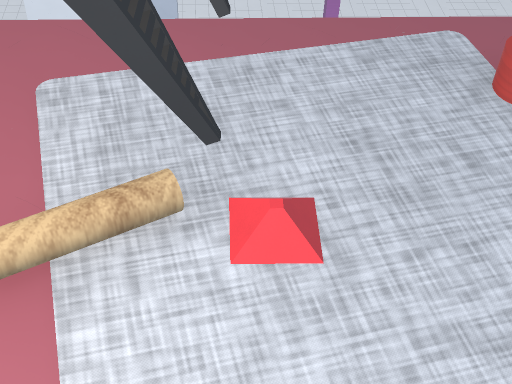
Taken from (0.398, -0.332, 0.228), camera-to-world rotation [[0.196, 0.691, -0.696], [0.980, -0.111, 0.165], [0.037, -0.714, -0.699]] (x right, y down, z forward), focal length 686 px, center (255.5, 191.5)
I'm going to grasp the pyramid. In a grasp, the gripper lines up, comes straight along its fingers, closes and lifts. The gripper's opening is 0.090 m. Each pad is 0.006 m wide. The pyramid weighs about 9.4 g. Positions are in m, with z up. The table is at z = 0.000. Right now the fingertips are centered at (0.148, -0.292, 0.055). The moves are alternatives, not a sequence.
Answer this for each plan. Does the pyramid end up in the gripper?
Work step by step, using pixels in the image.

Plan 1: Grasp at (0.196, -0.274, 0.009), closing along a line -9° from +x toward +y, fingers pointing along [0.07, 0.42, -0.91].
Open fingertips: (271, 149) and (283, 298)
Their height above the table: 0.009 m
Way in: clear.
The fingers overlap it by 0.009 m from their tips.
They meet a corner or a slope.
That's too steep for friction to hold.
Answer: No

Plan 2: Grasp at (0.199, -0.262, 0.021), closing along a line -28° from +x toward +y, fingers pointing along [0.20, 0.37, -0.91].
Open fingertips: (279, 275) and (330, 134)
Their height above the table: 0.021 m
Way in: clear.
Between the pads: nothing. They close 0.008 m to the side of it.
Answer: No
